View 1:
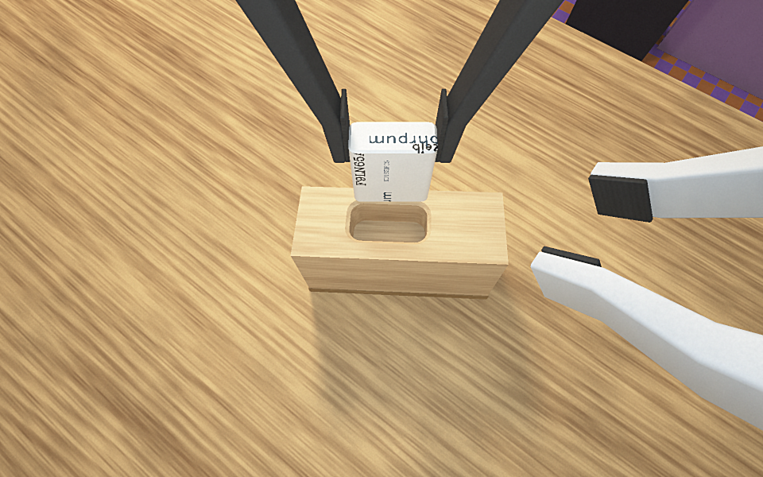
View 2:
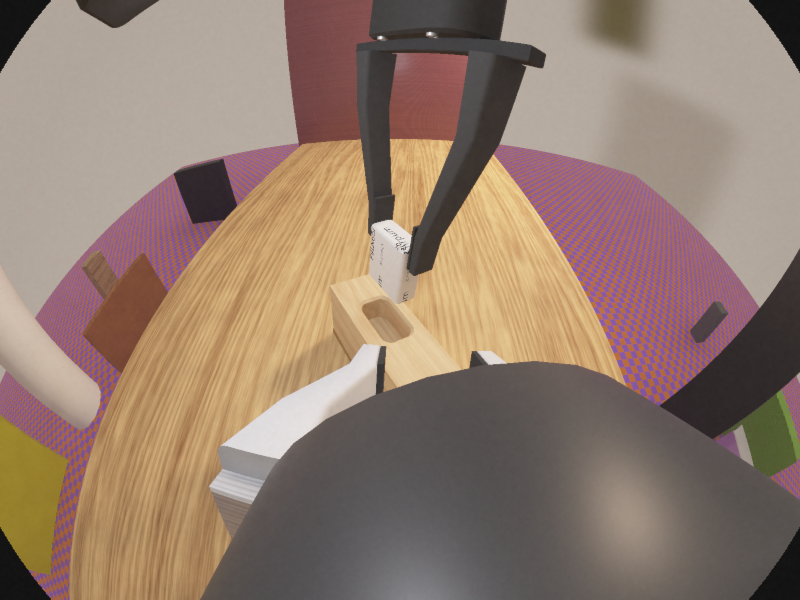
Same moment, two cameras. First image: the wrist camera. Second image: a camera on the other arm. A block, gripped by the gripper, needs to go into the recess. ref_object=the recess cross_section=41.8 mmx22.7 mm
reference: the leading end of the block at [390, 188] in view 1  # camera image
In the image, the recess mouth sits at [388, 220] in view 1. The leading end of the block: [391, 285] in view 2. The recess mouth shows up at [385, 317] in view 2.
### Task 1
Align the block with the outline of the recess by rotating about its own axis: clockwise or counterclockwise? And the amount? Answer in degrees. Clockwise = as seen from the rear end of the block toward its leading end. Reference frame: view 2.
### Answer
Clockwise, 3 degrees
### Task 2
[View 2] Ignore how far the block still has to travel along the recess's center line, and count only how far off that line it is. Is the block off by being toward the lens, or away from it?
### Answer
Toward the lens, 1.1 mm.
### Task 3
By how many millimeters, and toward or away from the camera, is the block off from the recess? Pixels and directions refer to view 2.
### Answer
1.1 mm toward the camera.
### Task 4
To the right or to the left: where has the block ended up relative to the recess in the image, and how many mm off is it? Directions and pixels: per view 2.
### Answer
To the right, 1.3 mm
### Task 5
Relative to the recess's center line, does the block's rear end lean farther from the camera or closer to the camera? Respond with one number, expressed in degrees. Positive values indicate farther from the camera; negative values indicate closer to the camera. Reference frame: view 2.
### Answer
-2
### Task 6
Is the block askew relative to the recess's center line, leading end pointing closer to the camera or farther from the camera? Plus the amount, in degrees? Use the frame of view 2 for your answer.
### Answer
Farther, 2 degrees
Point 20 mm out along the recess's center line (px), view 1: [387, 201]
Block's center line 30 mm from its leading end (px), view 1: [392, 148]
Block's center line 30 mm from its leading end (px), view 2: [395, 246]
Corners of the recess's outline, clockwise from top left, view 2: [358, 304], [384, 295], [415, 331], [386, 343]
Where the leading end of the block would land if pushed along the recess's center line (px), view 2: [387, 318]
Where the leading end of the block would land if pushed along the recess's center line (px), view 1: [391, 220]
